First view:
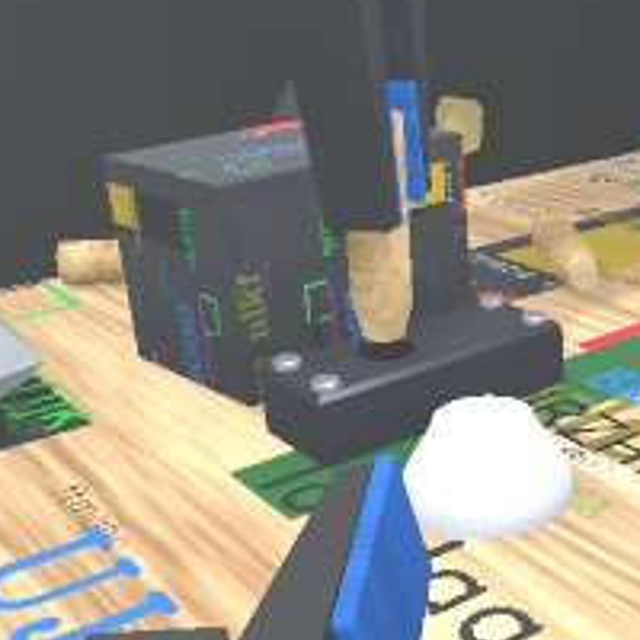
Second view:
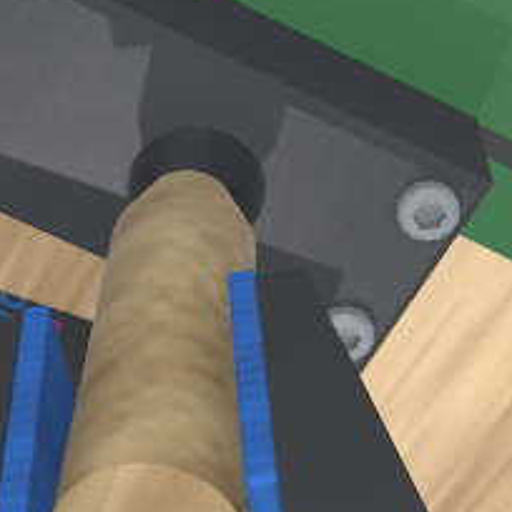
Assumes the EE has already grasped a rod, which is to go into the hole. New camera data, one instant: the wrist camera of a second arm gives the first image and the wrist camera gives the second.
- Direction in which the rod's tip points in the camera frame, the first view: [-0.01, 0.92, 0.40]
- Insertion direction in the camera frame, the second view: [0.07, -0.50, 0.86]
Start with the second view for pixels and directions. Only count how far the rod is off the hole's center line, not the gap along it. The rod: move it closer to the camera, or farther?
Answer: Closer
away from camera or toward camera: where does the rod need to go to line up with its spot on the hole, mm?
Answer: toward camera, 1 mm
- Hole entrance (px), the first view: (386, 350)
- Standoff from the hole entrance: 4 mm
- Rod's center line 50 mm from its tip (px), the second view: (154, 483)
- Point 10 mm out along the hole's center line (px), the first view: (383, 314)
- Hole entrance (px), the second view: (196, 189)
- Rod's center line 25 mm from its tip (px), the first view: (378, 243)
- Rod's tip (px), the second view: (188, 211)
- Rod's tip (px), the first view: (384, 335)
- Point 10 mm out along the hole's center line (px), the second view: (192, 232)
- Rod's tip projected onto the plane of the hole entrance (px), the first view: (385, 348)
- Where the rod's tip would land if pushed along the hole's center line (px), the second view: (189, 194)
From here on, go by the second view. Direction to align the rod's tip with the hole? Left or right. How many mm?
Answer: Right, 1 mm
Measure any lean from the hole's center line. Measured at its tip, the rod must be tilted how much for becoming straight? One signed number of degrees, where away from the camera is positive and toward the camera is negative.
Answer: -1.5°
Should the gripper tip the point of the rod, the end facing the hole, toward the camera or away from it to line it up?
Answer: Toward the camera
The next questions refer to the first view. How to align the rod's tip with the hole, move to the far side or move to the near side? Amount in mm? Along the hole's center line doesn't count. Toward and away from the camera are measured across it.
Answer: Near side, 1 mm
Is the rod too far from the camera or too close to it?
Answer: Too far from the camera, by 1 mm.
